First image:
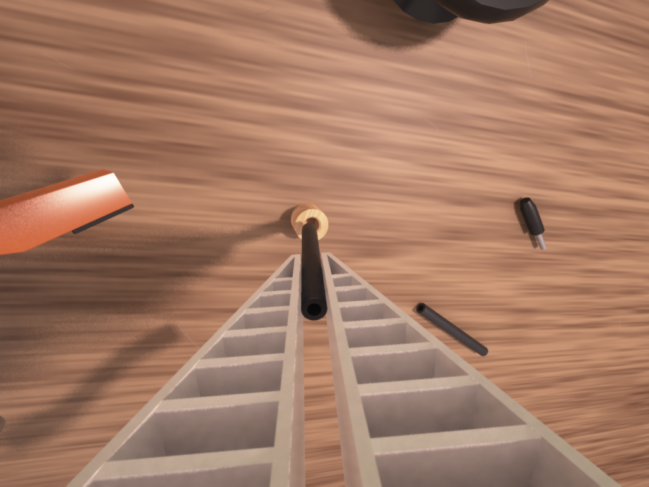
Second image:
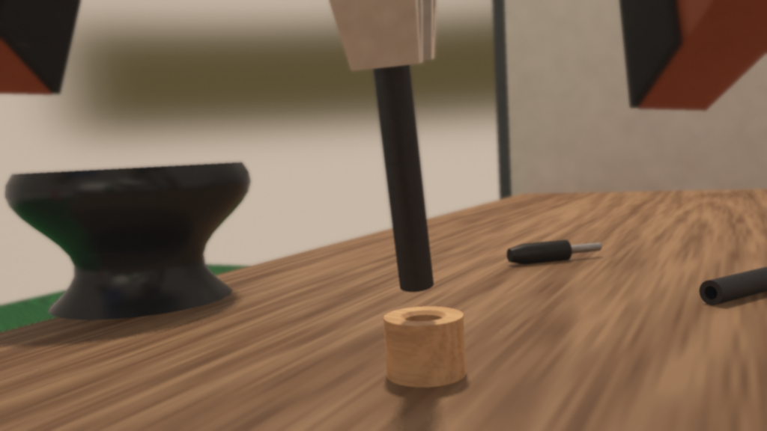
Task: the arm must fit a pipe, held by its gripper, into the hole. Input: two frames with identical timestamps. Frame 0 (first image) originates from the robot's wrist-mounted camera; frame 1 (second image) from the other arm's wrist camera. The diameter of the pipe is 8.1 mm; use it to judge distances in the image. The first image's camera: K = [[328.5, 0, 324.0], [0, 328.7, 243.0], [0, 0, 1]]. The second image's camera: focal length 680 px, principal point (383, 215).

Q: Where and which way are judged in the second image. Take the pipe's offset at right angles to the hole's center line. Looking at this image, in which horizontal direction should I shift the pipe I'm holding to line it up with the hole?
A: To the right.
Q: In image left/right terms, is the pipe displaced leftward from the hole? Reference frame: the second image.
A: Yes
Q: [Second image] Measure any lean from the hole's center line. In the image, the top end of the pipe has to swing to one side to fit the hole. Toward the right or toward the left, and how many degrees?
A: Toward the right, 4°
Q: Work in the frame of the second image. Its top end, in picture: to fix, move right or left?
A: right
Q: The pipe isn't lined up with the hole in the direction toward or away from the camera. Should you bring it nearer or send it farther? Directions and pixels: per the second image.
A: Farther
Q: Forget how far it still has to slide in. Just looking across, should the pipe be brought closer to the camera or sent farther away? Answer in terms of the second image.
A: farther away
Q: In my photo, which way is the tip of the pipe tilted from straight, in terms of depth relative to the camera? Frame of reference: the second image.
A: Away from the camera
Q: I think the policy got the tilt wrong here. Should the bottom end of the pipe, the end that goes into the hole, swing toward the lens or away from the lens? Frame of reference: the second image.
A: toward
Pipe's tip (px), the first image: (309, 229)
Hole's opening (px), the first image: (311, 225)
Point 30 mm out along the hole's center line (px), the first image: (325, 243)
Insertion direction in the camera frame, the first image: [-0.25, -0.34, 0.91]
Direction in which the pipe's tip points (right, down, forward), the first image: [-0.06, -0.34, 0.94]
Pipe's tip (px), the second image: (416, 285)
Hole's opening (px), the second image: (423, 315)
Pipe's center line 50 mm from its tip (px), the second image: (391, 72)
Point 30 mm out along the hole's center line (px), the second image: (417, 192)
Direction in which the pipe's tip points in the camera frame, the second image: [0.12, 0.96, 0.26]
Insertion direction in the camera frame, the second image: [0.05, 0.99, 0.09]
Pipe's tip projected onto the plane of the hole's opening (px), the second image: (418, 318)
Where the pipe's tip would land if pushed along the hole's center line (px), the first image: (306, 225)
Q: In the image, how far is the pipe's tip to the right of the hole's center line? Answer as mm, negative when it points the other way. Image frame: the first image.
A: -3.2
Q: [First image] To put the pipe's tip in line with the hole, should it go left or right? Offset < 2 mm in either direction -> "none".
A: Right
